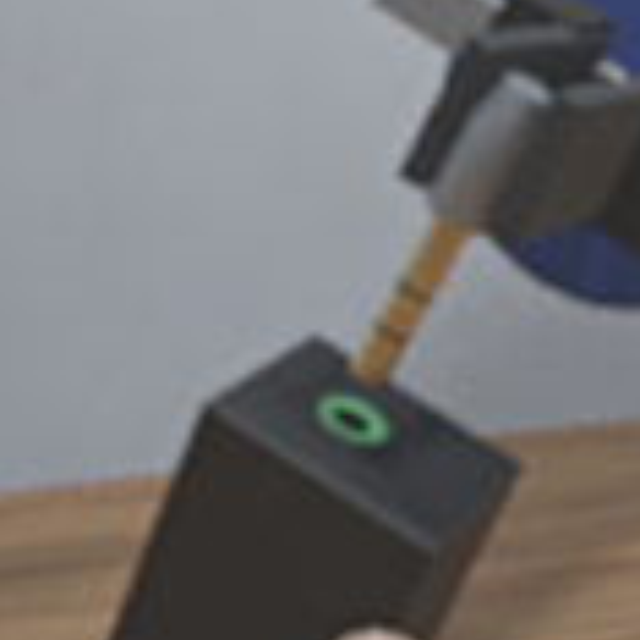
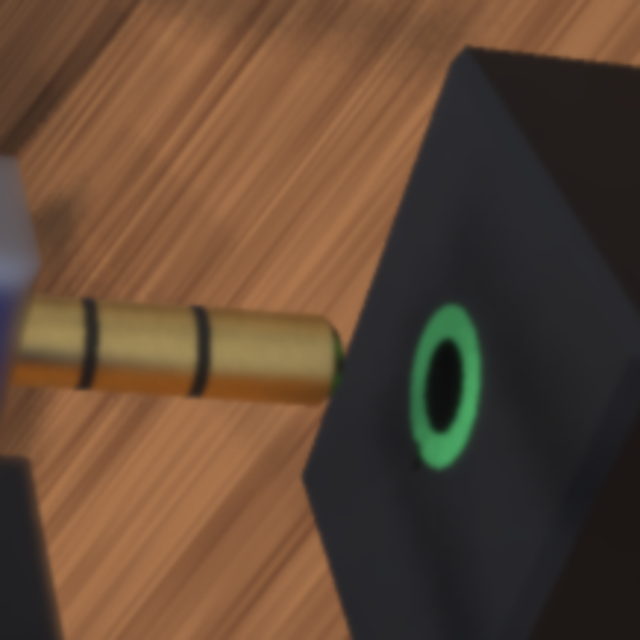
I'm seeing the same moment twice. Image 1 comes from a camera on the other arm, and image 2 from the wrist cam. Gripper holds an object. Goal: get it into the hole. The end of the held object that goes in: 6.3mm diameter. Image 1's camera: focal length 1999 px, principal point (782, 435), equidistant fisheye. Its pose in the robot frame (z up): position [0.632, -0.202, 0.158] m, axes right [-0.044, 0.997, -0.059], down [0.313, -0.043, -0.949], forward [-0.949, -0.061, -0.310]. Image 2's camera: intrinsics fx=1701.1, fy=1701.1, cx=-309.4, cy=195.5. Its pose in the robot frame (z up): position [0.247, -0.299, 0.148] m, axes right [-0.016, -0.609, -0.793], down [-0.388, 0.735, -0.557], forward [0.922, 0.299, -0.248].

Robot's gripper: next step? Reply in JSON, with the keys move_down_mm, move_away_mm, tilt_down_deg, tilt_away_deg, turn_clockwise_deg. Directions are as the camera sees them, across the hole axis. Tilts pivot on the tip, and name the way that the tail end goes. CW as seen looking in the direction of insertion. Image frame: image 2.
{"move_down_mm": 0.7, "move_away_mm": 0.1, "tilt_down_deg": -3, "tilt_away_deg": -1, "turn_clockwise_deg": 0}
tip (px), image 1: (366, 377)
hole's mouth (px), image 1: (352, 420)
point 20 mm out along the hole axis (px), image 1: (402, 312)
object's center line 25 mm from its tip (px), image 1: (441, 242)
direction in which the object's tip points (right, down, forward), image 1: [-0.52, 0.77, 0.37]
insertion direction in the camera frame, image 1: [-0.47, 0.79, 0.39]
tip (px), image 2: (332, 361)
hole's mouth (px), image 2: (444, 386)
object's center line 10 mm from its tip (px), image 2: (185, 351)
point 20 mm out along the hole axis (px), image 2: (151, 348)
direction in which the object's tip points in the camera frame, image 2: [1.00, 0.07, -0.05]
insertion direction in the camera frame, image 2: [0.99, 0.12, -0.04]
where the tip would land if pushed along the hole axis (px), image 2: (446, 375)
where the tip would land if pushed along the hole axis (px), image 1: (347, 418)

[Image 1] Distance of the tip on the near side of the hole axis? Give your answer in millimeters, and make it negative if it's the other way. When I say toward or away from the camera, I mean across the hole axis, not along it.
+0.1

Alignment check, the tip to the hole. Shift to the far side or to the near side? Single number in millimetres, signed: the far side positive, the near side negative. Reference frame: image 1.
+0.1

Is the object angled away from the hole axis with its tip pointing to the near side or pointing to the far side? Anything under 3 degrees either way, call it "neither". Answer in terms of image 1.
neither
